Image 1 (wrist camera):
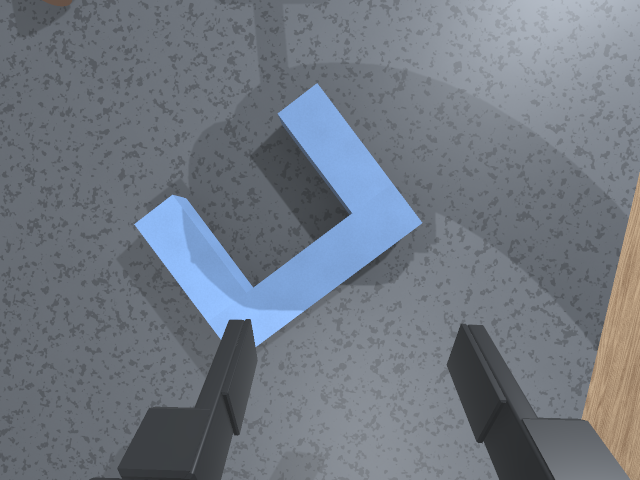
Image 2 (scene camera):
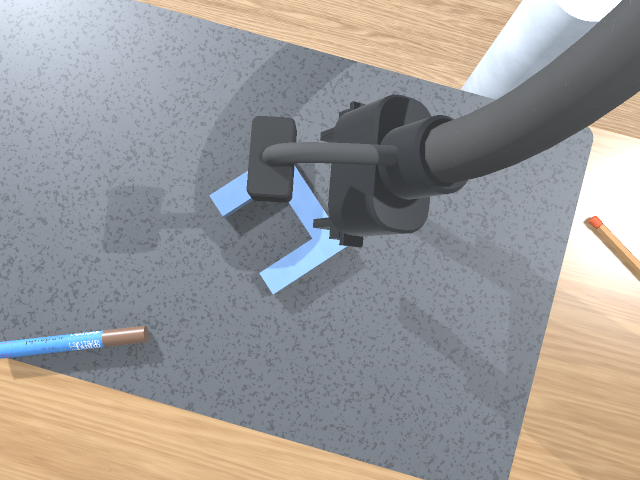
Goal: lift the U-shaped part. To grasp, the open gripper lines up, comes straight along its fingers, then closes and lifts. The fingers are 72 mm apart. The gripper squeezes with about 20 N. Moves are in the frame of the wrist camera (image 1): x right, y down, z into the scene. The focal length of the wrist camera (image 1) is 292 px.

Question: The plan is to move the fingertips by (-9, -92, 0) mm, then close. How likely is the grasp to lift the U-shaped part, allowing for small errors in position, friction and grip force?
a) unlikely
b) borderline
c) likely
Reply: a

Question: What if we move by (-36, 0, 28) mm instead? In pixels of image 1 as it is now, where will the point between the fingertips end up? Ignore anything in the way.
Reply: (267, 320)
